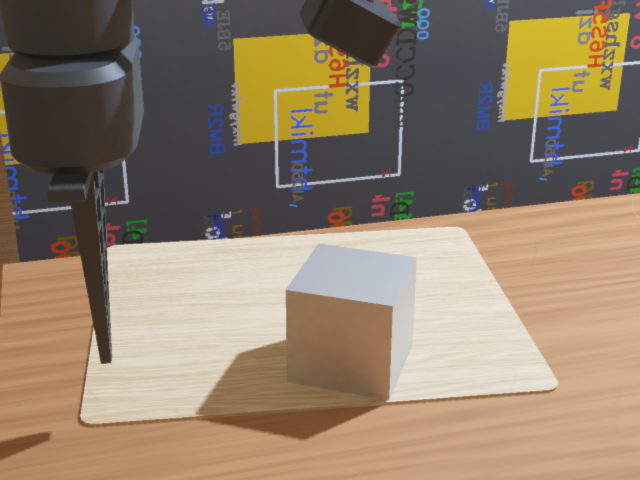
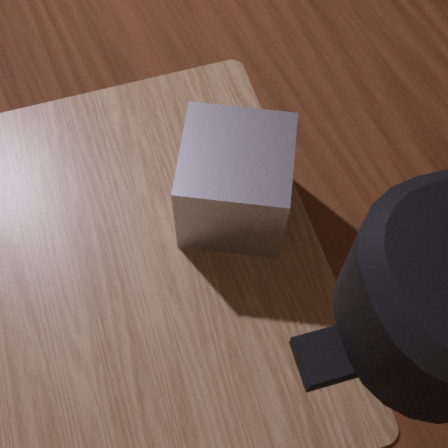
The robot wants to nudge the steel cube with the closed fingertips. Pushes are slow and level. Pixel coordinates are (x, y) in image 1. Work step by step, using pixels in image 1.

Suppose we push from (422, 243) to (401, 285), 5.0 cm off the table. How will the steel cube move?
Center of mass: (352, 319)
Looking along the push, its line passes 2.5 cm left of the center of mass.
Pushing on the left turns it clockwise.
Answer: It slides, and turns clockwise by about 25° (seen from above).
